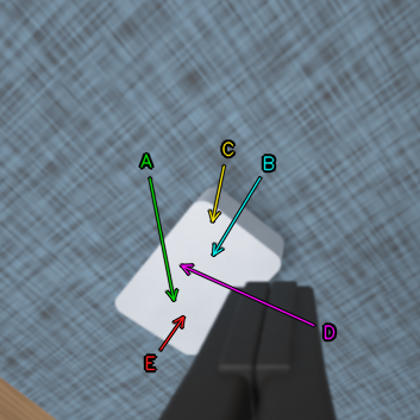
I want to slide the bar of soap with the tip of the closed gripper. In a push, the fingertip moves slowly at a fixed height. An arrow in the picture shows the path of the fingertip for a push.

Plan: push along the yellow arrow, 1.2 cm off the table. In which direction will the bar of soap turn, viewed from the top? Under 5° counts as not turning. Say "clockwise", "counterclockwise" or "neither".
neither
